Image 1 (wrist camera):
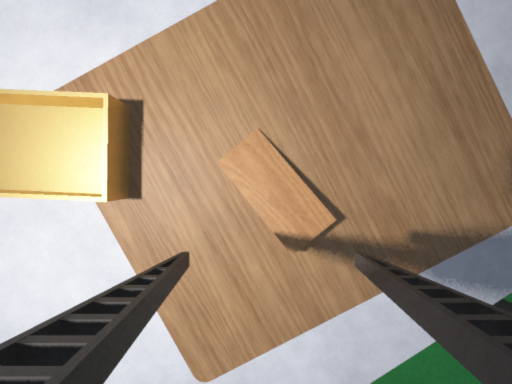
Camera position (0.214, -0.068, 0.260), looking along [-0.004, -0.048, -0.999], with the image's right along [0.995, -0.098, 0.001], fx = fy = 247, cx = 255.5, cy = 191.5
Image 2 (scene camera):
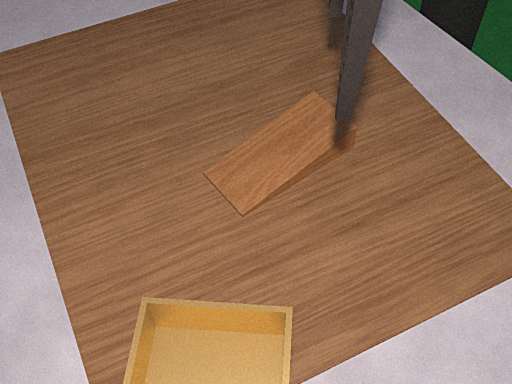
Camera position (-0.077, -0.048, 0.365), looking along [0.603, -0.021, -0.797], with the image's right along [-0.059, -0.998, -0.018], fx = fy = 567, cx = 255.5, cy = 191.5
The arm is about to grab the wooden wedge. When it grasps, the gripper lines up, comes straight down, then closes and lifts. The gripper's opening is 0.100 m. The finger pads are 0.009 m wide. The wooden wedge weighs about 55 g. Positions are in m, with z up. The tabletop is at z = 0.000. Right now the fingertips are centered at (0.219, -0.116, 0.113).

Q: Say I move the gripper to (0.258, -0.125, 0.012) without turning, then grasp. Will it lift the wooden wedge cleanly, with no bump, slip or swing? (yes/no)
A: no

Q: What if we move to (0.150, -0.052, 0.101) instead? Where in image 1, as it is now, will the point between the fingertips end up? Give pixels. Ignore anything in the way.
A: (155, 166)

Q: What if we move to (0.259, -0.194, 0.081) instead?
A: (333, 343)

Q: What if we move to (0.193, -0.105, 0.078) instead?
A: (233, 233)

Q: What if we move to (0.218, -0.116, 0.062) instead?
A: (267, 239)
